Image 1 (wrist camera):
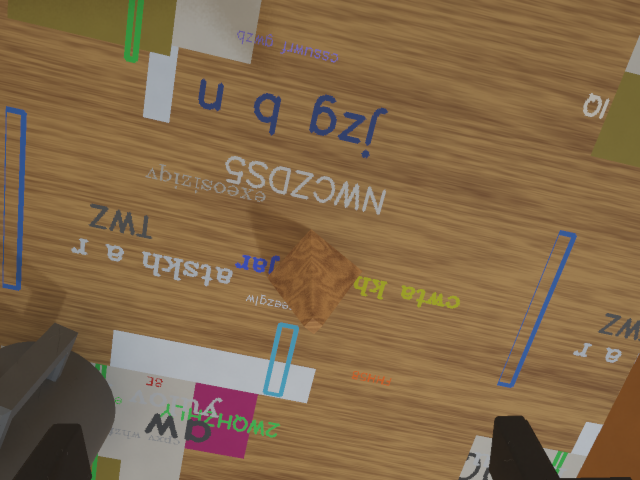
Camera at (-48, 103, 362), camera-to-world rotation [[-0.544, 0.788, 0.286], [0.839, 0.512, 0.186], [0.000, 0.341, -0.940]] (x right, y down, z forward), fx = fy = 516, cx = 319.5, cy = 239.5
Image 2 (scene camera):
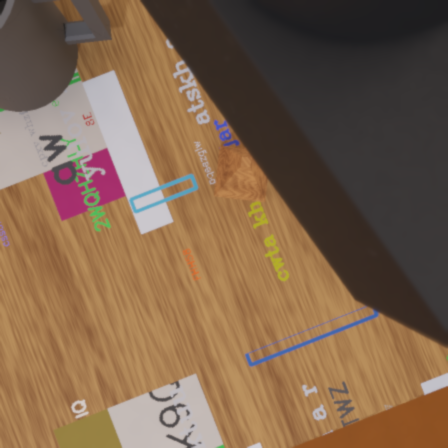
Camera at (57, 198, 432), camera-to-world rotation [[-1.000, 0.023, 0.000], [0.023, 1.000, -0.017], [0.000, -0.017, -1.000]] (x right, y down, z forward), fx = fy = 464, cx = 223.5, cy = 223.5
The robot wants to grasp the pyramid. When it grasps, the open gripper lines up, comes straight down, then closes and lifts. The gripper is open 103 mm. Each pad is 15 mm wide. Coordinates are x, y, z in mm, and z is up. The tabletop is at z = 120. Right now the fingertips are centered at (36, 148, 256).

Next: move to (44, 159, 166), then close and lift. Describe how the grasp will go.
It's held firmly, and lifts cleanly.

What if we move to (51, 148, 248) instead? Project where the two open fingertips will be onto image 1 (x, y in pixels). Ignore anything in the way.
(77, 465) and (447, 459)
